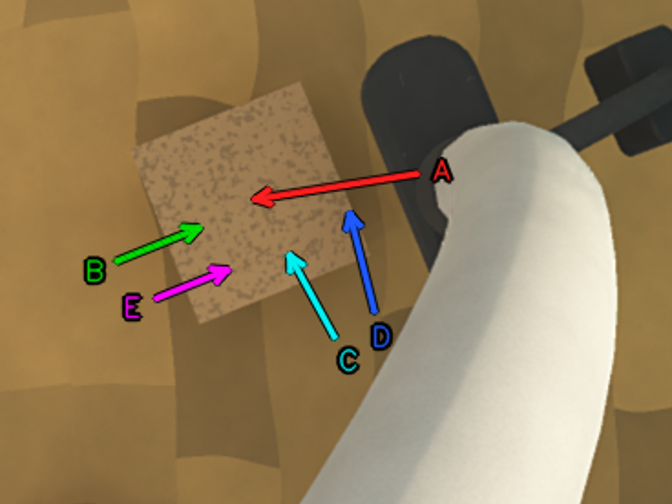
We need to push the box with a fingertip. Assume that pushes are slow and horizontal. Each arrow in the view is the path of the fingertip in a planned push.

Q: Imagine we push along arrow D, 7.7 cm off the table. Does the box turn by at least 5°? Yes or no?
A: Yes
